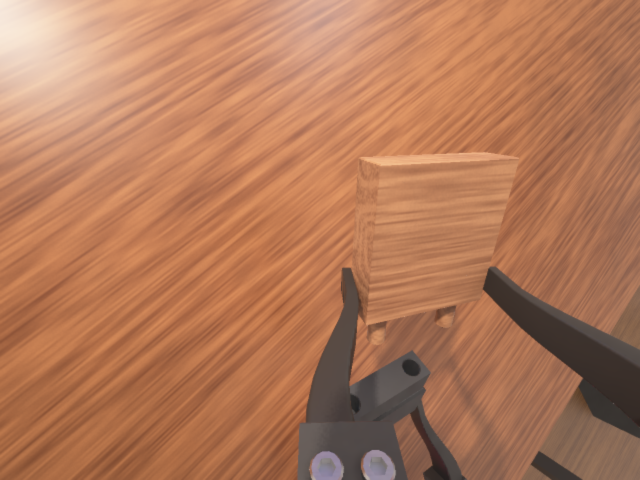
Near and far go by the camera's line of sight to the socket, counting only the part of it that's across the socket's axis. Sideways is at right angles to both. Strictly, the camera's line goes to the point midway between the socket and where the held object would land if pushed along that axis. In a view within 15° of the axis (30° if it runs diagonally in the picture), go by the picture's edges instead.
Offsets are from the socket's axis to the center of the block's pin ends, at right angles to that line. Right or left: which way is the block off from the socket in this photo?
It's off to the right.
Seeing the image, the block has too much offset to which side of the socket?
The right
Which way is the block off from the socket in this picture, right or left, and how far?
Right, 3 mm
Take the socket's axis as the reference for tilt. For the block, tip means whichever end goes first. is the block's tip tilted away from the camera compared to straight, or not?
no
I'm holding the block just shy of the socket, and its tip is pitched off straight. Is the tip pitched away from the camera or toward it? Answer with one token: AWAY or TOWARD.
TOWARD
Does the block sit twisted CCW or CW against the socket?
It sits twisted 10° CW.
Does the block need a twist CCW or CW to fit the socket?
It needs a 10° twist CCW.
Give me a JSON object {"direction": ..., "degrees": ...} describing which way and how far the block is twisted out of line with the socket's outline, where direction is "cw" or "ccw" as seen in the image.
{"direction": "cw", "degrees": 10}
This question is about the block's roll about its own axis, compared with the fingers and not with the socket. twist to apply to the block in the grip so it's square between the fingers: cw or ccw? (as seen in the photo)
cw
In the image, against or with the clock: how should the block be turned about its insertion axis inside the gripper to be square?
with the clock
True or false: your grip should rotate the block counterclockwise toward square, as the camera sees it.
False
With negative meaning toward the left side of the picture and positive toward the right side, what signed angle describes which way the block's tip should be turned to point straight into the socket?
-8°
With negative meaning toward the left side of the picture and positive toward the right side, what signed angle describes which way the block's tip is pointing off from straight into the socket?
+8°
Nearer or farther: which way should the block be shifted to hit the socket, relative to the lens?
Nearer
